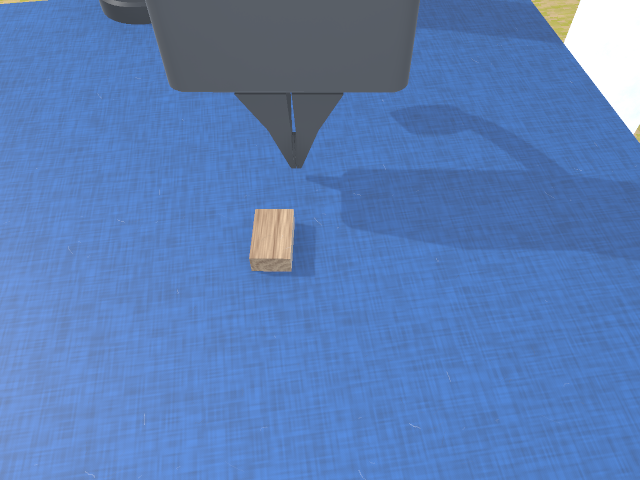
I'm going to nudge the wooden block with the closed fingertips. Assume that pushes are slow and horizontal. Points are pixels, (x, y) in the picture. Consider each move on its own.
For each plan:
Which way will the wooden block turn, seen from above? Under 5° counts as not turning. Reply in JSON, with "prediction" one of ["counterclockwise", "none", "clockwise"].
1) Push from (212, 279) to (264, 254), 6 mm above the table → {"prediction": "counterclockwise"}
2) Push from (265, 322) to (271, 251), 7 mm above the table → {"prediction": "none"}
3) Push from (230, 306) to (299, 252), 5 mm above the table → {"prediction": "counterclockwise"}
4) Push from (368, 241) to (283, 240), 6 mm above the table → {"prediction": "none"}
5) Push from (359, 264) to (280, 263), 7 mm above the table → {"prediction": "clockwise"}
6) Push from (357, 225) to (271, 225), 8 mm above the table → {"prediction": "counterclockwise"}
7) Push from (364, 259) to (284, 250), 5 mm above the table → {"prediction": "clockwise"}
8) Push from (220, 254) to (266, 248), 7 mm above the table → {"prediction": "counterclockwise"}
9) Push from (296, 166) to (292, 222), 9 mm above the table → {"prediction": "clockwise"}
